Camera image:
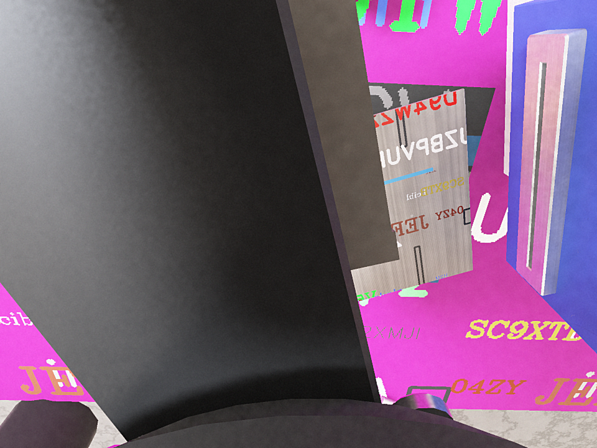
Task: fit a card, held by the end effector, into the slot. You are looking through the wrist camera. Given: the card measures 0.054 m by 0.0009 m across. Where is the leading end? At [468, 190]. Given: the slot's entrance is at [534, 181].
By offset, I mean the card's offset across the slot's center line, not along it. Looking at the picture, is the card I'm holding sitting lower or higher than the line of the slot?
higher
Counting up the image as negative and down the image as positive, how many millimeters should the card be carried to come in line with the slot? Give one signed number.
+1.7 mm
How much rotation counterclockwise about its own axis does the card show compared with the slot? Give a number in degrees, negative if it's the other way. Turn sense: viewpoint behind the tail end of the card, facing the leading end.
2
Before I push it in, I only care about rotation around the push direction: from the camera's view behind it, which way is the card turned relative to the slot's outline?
Counterclockwise
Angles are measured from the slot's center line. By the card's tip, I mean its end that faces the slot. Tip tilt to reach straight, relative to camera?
5° toward the camera.
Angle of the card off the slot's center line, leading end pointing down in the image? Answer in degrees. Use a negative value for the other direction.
-3
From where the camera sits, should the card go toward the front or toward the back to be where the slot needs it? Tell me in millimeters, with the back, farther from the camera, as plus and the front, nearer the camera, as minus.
-7.5 mm
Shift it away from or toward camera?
Toward
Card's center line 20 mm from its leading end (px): [398, 210]
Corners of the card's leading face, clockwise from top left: [463, 94], [465, 94], [473, 266], [471, 264]
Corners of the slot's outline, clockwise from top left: [540, 66], [545, 67], [530, 268], [527, 264]
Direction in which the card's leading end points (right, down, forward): [0.96, -0.27, -0.04]
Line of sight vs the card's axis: 65 degrees
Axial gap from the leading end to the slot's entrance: 13.0 mm
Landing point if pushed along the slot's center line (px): [517, 178]
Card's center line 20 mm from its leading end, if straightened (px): [396, 207]
